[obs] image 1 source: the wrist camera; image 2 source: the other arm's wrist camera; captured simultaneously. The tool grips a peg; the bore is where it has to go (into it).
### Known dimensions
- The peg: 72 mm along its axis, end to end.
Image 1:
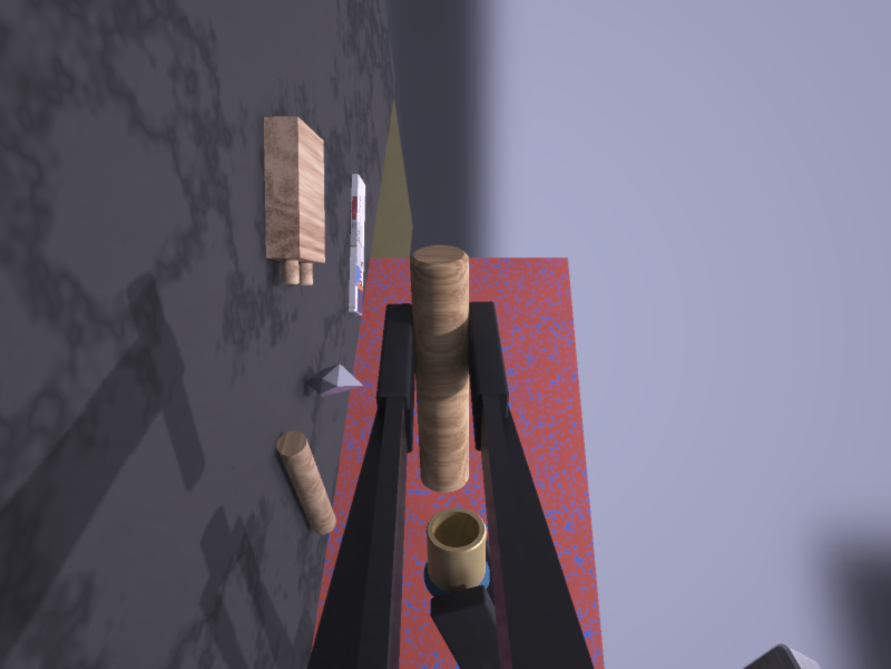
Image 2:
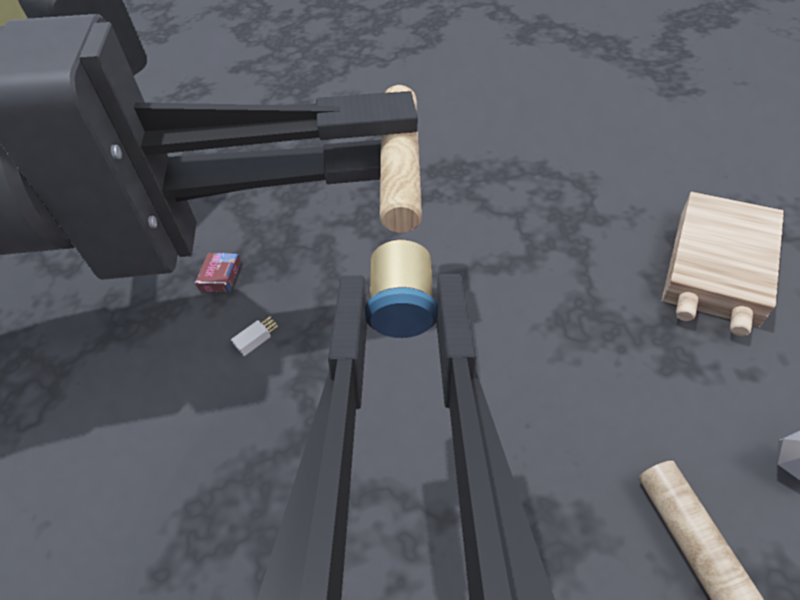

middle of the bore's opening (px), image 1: (456, 528)
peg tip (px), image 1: (444, 478)
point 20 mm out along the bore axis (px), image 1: (455, 481)
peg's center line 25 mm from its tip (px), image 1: (443, 410)
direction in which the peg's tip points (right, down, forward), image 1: [0.02, 0.88, 0.48]
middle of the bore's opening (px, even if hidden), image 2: (400, 260)
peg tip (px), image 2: (400, 220)
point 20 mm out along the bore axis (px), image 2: (400, 216)
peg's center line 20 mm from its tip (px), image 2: (400, 181)
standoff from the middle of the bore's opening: 21 mm
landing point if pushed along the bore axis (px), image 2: (401, 266)
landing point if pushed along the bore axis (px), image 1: (446, 528)
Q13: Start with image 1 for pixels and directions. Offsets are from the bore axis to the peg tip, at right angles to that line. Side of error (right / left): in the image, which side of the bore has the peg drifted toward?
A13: Left
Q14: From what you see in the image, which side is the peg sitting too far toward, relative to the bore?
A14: The left
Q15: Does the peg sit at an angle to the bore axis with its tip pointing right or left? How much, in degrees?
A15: 0°
